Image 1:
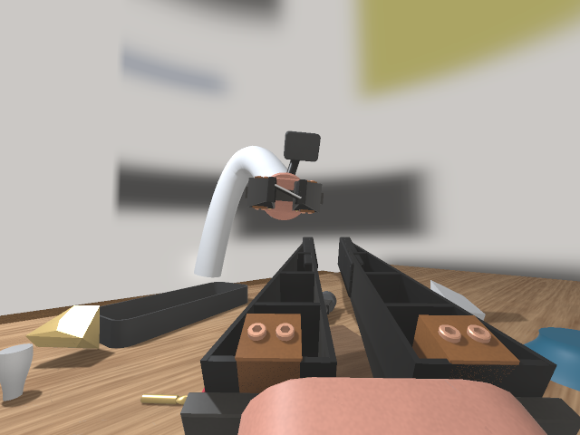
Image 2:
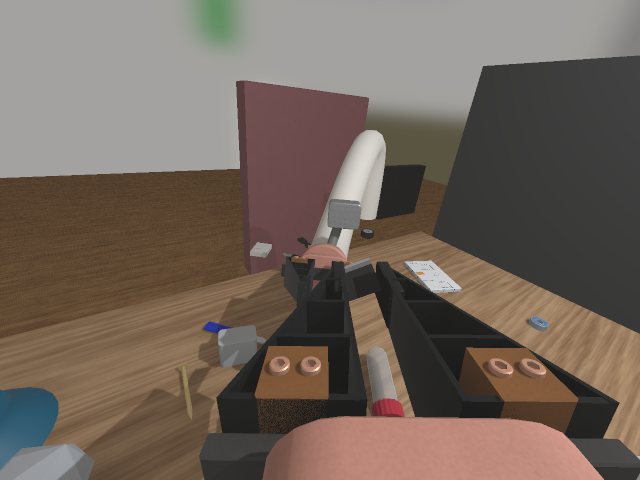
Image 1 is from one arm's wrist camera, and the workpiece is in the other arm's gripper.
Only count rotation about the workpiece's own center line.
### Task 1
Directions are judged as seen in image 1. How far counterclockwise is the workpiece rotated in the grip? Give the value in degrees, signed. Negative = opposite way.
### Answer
-22
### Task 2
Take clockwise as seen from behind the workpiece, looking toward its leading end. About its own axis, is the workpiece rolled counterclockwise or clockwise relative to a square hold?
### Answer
counterclockwise
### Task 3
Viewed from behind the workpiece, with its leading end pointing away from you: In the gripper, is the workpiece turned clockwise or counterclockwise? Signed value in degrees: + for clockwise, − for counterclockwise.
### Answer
-22
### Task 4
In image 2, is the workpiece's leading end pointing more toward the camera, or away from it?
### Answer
away
